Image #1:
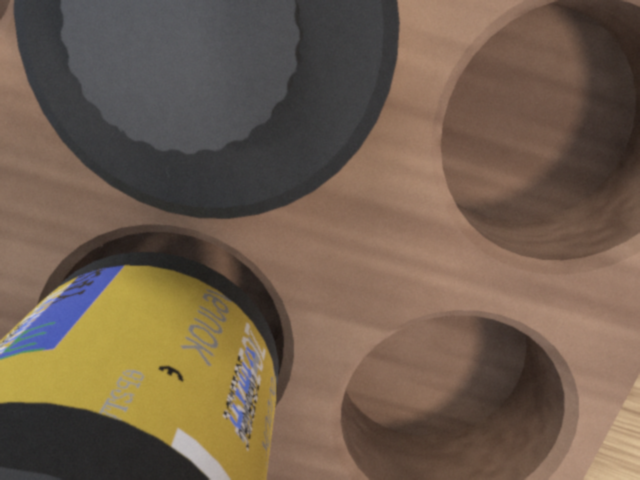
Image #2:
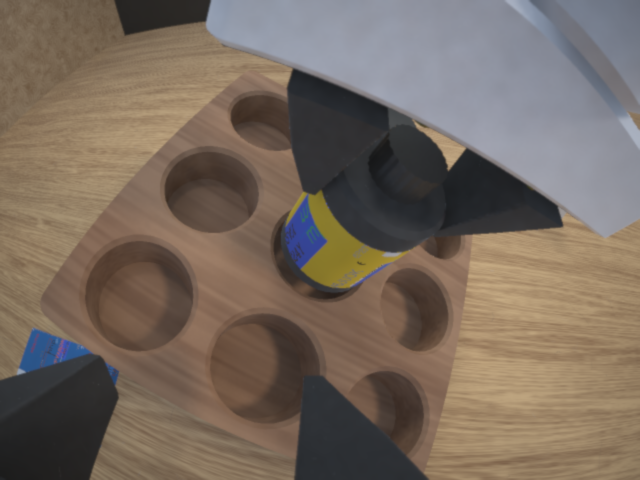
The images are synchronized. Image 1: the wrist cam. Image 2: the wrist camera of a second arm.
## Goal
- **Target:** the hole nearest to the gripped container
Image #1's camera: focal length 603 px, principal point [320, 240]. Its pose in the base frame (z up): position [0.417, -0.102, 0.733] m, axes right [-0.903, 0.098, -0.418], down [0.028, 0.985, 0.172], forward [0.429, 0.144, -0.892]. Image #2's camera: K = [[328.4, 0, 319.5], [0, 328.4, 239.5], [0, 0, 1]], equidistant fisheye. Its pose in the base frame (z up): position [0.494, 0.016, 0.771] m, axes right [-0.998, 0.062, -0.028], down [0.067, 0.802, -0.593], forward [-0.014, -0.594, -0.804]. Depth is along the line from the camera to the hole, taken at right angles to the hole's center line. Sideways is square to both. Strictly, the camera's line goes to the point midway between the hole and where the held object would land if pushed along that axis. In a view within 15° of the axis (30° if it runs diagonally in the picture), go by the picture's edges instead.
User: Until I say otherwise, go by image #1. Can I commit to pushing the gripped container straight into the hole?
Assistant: Yes. It's lined up and straight, so guide it straight in.
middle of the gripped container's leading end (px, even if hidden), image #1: [158, 361]
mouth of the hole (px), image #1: [164, 347]
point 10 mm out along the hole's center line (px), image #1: [150, 376]
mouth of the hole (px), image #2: [321, 251]
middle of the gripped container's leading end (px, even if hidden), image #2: [326, 246]
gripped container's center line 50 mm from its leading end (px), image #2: [387, 185]
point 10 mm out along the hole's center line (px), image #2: [330, 242]
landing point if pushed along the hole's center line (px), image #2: [322, 251]
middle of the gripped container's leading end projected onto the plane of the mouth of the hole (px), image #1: [165, 347]
